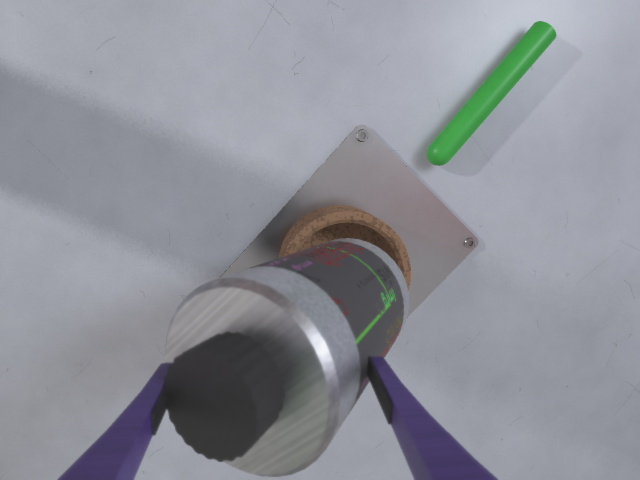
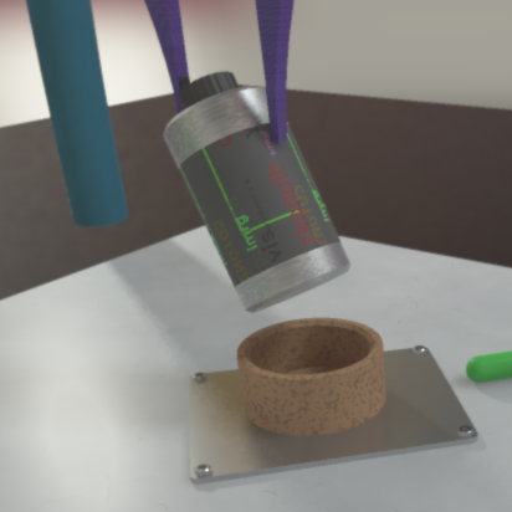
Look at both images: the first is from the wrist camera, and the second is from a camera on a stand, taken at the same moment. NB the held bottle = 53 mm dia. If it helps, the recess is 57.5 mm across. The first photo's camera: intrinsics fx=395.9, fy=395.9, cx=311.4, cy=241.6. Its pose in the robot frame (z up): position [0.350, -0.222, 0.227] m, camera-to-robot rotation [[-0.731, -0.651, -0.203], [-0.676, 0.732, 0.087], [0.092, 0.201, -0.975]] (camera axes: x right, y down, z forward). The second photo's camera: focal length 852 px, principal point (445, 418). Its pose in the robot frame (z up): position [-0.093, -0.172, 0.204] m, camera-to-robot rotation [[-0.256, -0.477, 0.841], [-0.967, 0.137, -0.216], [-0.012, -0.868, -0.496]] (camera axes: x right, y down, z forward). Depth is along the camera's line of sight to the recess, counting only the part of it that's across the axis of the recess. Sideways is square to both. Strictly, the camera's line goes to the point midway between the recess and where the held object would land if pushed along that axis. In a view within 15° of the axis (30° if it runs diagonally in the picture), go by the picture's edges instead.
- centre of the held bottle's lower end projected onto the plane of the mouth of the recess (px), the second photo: (305, 344)
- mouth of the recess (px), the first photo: (346, 278)
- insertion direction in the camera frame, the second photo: [0.01, 0.87, 0.50]
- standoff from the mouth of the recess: 27 mm
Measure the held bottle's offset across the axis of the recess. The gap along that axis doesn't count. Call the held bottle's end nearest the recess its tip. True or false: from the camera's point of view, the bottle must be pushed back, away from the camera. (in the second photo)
False
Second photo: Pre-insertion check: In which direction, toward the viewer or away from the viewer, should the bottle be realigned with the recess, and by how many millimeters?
Toward the viewer, 2 mm
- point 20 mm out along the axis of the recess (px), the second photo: (306, 306)
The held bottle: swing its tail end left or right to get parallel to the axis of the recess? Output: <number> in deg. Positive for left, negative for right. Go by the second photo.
-19
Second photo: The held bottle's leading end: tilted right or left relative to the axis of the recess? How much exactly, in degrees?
19 degrees right
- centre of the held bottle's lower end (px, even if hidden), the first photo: (350, 295)
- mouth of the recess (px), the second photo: (310, 345)
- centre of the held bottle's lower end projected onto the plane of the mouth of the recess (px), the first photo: (341, 278)
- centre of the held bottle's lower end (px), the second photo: (300, 291)
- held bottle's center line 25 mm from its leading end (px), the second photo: (277, 241)
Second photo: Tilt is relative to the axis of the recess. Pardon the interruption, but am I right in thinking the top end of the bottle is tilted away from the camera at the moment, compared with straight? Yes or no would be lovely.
Yes
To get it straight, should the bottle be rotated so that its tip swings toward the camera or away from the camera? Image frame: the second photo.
Away from the camera
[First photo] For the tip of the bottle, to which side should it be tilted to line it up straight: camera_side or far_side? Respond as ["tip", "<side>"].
["tip", "camera_side"]
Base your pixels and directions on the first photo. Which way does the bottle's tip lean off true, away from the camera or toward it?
Away
